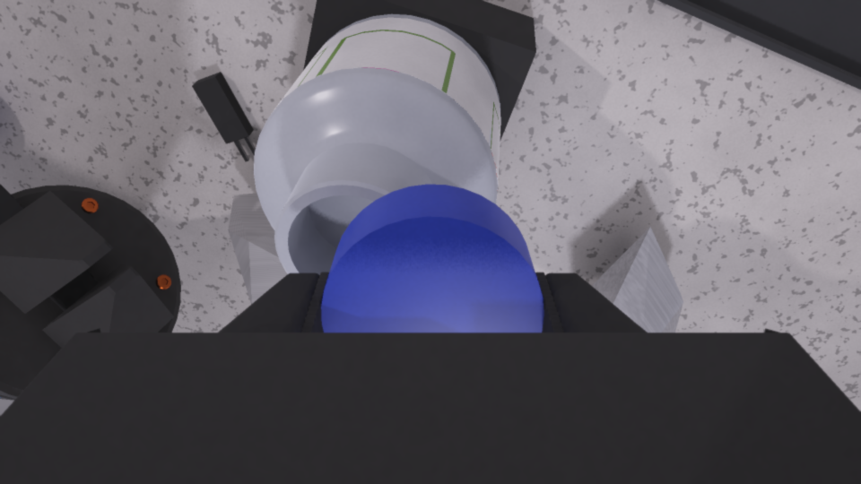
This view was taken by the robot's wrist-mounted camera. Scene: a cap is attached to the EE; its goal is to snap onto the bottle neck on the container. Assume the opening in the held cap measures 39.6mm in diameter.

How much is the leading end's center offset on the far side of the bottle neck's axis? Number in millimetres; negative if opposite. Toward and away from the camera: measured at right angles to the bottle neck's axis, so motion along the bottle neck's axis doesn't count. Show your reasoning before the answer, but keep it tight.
Leading end at [432, 276], bottle neck at [352, 252]
Gap along the axis ≈ 10.6 mm
Pushed straight on, it lands at [437, 249]
Its miss has a component of 24.3 px toward the camera
Scale that way ≈ 3.43 px/mm
Offset = 24.3 / 3.43 = 7.1 mm
=> -7.1
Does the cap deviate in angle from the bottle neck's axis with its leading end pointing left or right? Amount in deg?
Left, 3°
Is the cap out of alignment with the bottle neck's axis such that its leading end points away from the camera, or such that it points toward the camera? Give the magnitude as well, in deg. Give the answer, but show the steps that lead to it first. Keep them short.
If it were straight, the cap would be seen about 38° from end-on
It's seen about 28° from end-on
Its back end leans 38 - 28 = 10° toward the camera, so its leading end points away from the camera
=> Away, 10°
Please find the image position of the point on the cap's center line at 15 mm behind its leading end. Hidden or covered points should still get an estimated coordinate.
[432, 312]
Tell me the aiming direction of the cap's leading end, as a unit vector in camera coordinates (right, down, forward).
[0.00, -0.42, 0.91]
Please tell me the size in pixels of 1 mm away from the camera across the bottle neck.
3.4
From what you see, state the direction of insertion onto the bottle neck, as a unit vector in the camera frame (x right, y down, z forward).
[0.10, -0.56, 0.82]
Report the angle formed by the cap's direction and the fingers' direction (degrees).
0°
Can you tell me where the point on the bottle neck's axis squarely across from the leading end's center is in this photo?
[342, 279]
